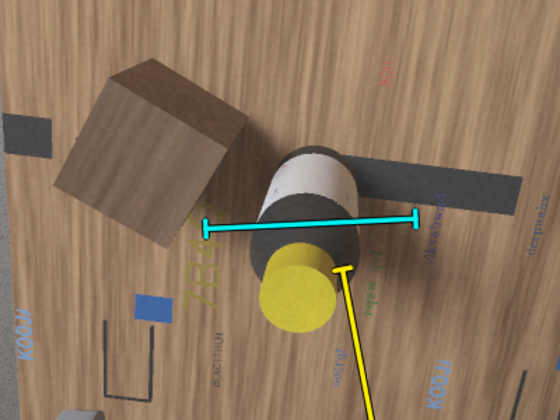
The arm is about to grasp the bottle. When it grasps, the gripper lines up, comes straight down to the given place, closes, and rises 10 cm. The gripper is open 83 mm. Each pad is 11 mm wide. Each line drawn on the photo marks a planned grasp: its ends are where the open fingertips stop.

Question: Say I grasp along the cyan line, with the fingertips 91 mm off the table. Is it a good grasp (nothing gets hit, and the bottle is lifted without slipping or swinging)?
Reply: No.
